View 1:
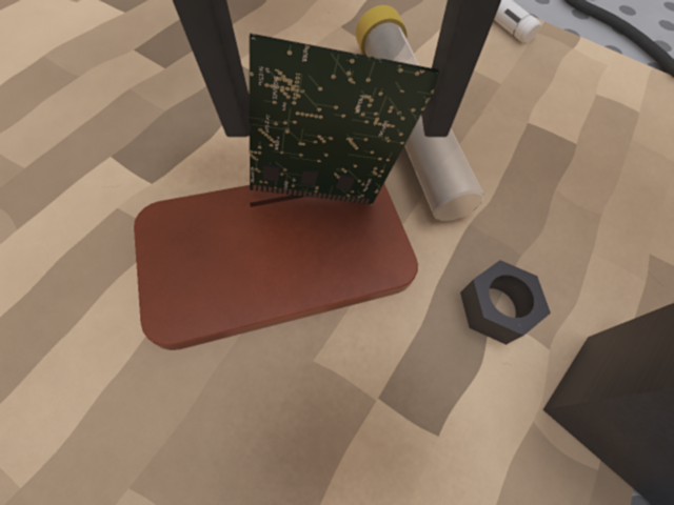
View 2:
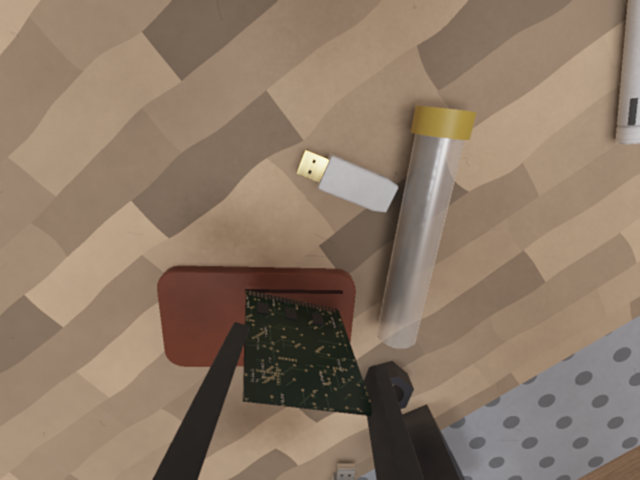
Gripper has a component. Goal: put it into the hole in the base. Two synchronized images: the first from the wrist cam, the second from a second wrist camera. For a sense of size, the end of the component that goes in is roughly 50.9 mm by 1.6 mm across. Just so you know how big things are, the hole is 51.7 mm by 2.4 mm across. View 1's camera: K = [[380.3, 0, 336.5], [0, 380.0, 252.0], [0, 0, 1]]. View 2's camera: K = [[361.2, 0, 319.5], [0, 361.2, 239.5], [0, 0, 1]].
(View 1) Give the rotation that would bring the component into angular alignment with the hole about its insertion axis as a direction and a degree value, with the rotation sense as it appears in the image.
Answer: anticlockwise 16.7 deg

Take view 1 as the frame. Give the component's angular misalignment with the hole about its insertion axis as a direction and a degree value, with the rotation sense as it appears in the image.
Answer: clockwise 16.7 deg

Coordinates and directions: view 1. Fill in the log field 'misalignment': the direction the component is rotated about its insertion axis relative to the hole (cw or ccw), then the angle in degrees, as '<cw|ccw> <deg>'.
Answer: cw 16.7

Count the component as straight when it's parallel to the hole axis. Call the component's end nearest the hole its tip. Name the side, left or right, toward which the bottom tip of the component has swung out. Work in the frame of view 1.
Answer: left

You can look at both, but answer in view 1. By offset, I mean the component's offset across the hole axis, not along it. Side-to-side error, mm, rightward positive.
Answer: 0.7 mm

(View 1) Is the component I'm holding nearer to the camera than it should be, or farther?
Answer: It's nearer than it should be.

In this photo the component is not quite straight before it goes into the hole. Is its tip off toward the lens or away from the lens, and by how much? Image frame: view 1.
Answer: Away from the lens, 2.4°

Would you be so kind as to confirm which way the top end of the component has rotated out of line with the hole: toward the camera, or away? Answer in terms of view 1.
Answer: Toward

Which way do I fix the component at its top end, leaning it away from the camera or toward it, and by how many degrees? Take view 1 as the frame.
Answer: Away from the camera, 2.4°
